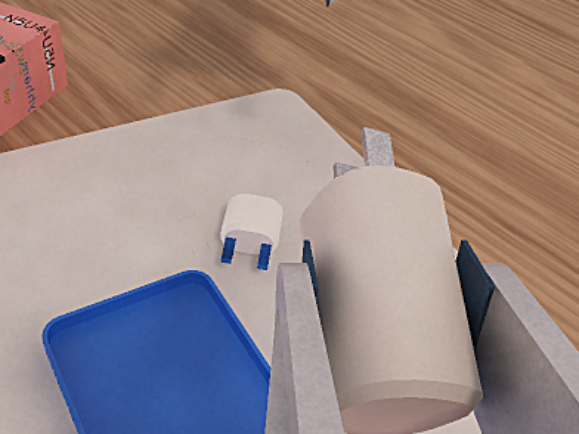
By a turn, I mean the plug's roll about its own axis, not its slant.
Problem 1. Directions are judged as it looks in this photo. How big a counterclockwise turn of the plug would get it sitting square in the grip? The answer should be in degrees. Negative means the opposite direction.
19
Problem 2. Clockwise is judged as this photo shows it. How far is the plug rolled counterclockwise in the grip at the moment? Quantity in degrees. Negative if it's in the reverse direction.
-19
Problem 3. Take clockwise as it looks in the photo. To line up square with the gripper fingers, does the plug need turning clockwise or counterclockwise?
Counterclockwise
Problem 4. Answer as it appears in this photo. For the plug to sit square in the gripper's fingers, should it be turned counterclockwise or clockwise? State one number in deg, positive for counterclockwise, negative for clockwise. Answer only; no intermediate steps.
19
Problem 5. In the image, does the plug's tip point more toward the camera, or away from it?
Away
